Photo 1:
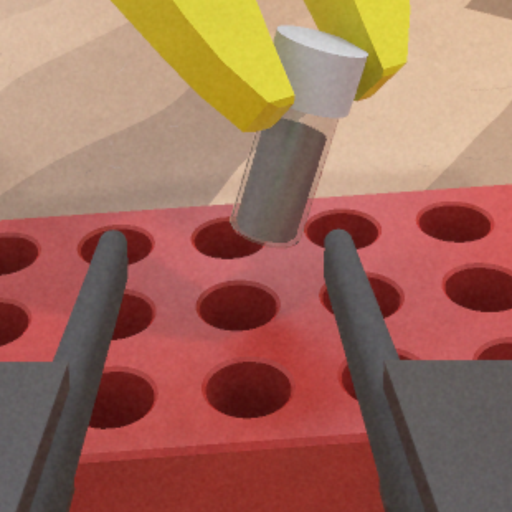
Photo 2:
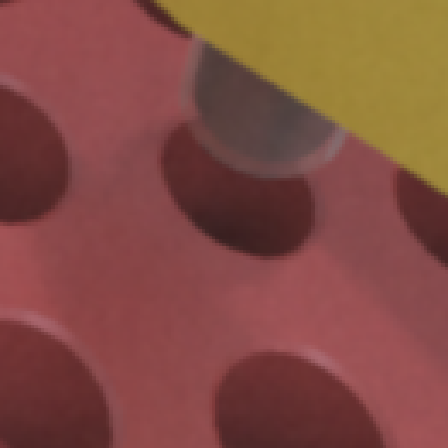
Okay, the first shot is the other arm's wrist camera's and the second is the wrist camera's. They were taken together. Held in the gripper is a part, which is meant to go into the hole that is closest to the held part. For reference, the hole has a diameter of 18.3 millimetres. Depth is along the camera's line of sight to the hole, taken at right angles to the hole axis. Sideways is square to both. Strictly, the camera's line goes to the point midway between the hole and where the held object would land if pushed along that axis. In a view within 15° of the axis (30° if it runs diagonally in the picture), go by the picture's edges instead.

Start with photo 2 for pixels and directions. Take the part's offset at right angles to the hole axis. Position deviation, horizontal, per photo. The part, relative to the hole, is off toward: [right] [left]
Left

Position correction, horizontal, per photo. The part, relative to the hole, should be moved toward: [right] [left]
Right

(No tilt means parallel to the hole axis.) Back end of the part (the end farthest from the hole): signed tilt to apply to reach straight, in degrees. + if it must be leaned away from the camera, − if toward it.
19°

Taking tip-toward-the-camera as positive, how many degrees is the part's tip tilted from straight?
-19 degrees

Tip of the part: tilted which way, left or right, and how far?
8° to the right

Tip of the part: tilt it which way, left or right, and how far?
8° to the left

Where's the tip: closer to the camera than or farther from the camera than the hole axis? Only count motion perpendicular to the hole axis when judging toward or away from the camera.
closer

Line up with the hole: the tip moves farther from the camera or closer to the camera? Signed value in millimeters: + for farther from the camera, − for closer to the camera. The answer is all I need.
7
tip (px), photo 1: x=264, y=233
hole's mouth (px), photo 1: x=238, y=304
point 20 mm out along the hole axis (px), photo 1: x=234, y=233
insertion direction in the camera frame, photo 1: [0.05, 0.83, 0.56]
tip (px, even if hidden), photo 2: x=262, y=105
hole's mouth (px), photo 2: x=241, y=179
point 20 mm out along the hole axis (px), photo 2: x=328, y=68
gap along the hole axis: 17 mm
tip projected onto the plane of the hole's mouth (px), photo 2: x=191, y=200
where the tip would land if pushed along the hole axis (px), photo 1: x=265, y=293
